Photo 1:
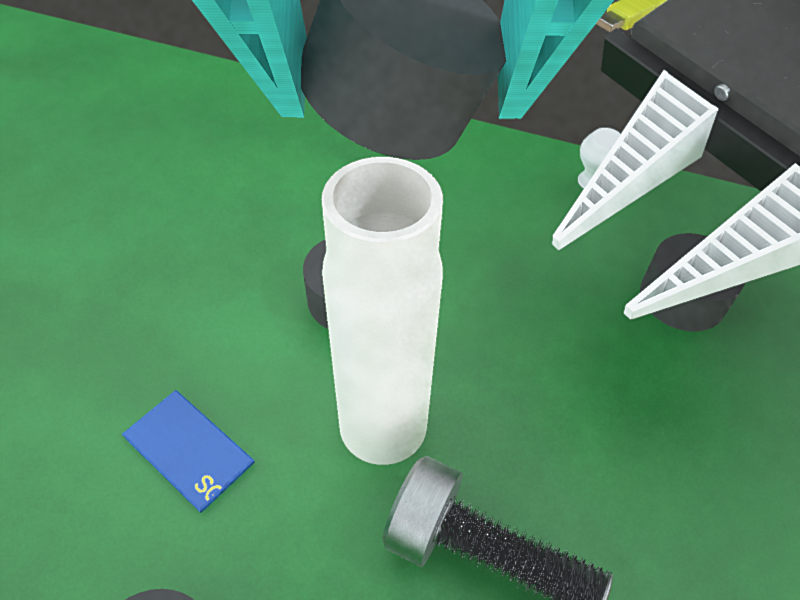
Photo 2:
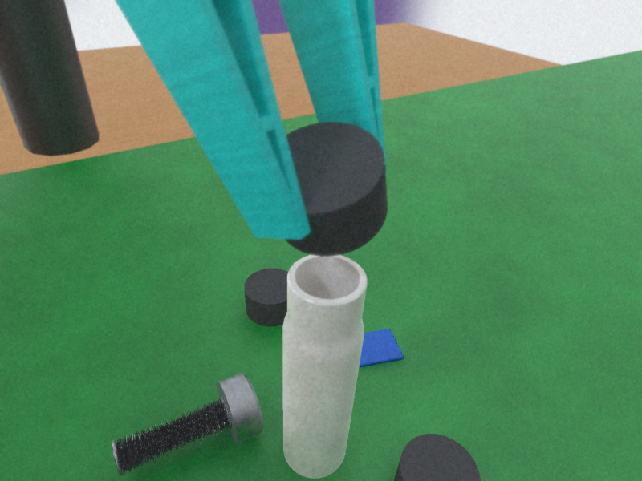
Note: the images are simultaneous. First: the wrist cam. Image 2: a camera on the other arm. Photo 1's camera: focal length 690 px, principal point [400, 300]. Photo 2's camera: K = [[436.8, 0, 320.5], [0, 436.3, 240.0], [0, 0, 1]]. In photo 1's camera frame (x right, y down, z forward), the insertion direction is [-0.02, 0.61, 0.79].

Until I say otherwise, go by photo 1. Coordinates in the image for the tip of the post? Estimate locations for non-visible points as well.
[382, 195]

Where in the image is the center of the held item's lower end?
[381, 97]

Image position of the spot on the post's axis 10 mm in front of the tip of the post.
[382, 162]

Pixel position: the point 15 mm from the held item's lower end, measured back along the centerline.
[412, 32]

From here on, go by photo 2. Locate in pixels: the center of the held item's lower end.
[331, 210]

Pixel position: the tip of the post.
[327, 276]

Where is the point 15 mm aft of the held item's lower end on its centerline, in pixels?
[323, 176]

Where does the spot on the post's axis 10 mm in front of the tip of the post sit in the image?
[329, 253]

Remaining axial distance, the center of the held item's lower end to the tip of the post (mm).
27 mm

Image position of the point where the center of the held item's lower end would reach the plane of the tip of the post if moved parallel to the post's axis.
[326, 275]

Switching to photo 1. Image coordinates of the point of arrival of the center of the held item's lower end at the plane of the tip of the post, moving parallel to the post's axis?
[382, 196]

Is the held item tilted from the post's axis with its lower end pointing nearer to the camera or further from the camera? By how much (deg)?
0 degrees

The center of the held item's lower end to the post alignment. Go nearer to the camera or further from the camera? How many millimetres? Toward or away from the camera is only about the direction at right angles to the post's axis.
0 mm

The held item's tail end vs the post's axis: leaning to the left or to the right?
Right

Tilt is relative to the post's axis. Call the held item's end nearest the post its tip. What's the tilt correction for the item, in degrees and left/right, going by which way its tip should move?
22° right
